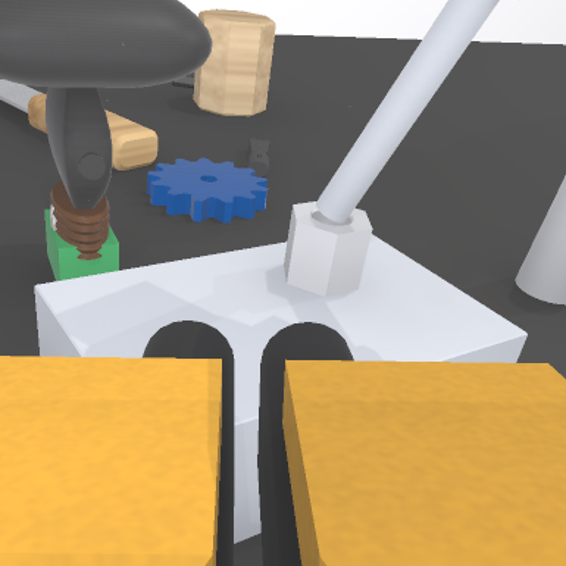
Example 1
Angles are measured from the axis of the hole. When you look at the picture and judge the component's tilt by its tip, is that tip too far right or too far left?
The tip is too far left.

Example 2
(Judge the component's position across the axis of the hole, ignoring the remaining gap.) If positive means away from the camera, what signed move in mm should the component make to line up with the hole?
+1.4 mm
